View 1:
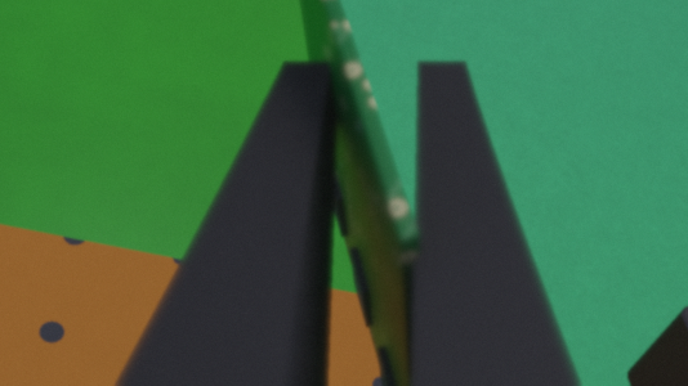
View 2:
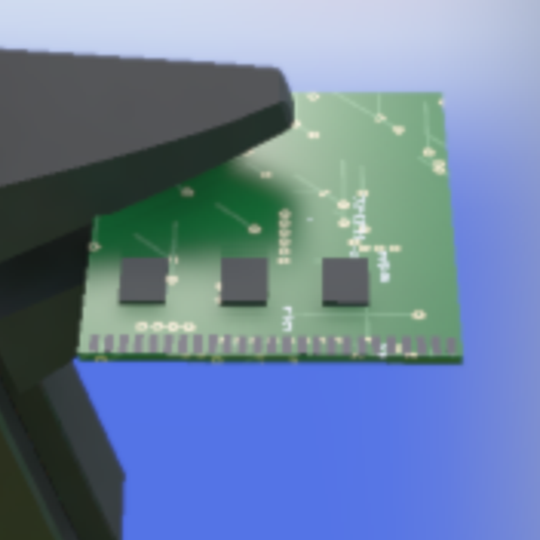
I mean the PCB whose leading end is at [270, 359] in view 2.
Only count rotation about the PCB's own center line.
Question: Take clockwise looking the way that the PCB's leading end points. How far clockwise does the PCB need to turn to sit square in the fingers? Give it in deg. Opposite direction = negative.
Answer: 17

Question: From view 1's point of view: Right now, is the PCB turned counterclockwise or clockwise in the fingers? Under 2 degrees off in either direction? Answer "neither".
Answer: Counterclockwise

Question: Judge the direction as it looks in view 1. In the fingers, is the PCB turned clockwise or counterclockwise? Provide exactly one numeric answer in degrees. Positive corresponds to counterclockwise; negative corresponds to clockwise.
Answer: 17
